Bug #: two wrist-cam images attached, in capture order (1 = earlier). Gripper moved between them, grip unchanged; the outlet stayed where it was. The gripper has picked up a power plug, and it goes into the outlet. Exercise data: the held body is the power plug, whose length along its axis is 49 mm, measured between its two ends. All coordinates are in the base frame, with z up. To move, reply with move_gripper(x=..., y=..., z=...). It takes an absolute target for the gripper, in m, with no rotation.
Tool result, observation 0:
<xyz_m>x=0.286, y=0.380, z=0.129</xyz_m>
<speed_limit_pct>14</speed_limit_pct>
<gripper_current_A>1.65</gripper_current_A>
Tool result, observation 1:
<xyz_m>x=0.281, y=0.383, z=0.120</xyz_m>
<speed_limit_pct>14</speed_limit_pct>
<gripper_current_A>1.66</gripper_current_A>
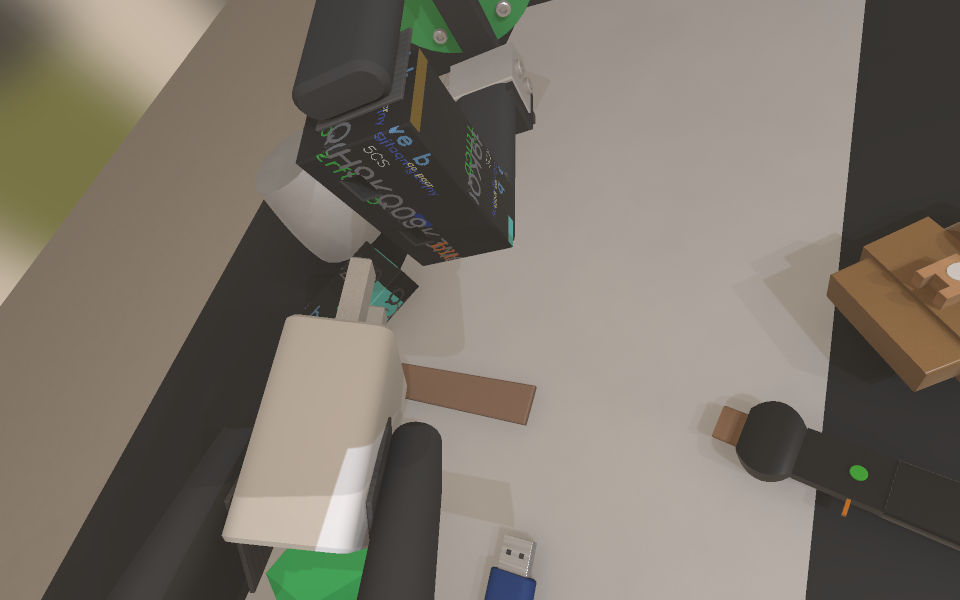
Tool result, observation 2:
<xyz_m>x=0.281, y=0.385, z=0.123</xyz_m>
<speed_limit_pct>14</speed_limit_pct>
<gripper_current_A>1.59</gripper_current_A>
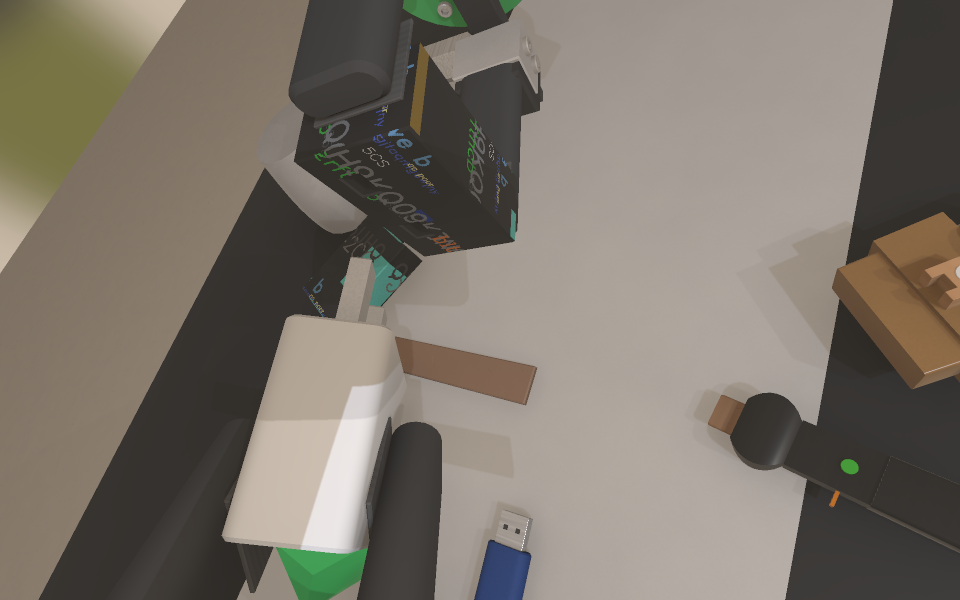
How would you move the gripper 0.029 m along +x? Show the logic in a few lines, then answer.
Now at x=0.281, y=0.385, z=0.123
Move by x=0.029, y=0.000, z=0.000
x: 0.281 + 0.029 = 0.310
y: 0.385 + 0.000 = 0.385
z: 0.123 + 0.000 = 0.123
=> move_gripper(x=0.310, y=0.385, z=0.123)
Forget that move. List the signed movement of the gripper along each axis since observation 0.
x=-0.005, y=0.005, z=-0.006
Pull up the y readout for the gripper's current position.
0.385 m
